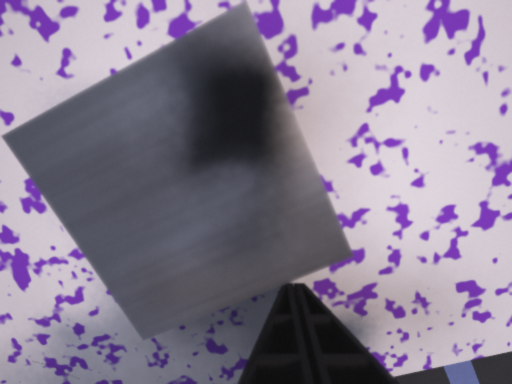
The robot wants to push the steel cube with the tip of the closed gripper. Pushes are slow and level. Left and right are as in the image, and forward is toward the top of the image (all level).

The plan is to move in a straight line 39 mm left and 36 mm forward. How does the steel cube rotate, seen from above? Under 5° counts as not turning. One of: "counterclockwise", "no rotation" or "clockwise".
clockwise
